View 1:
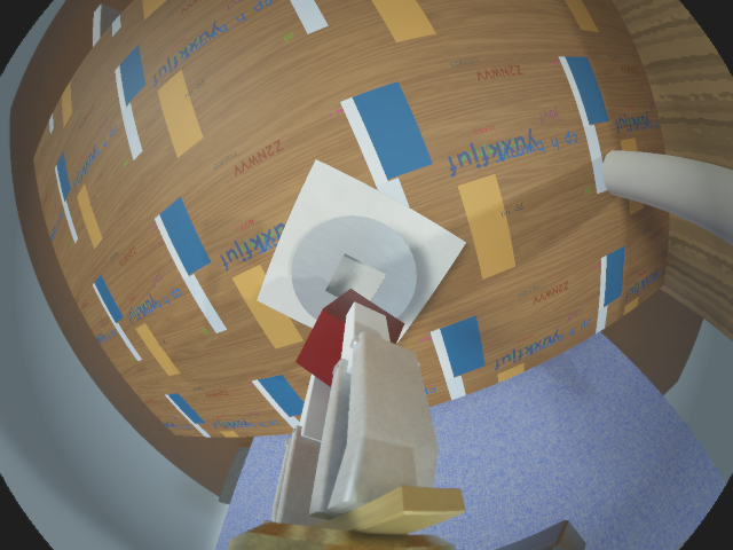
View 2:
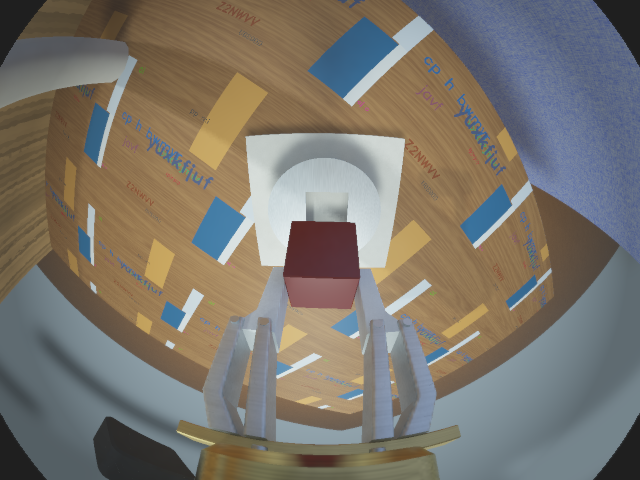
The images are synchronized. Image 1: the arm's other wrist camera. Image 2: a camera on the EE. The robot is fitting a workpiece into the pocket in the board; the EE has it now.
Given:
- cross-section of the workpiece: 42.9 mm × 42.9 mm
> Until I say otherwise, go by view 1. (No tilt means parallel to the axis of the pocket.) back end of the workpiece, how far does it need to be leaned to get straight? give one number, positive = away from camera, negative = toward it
+8°
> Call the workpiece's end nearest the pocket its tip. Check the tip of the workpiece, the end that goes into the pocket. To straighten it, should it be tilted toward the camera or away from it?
Toward the camera
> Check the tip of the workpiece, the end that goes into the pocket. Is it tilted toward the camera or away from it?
Away from it
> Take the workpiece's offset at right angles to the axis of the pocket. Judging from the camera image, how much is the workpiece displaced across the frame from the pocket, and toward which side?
11 mm toward the right
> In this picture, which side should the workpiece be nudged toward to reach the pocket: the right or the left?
It should be nudged toward the left.
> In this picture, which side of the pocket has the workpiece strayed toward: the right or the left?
It has strayed toward the right.
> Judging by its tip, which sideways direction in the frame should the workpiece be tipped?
Left
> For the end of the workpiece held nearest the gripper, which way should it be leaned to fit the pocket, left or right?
right
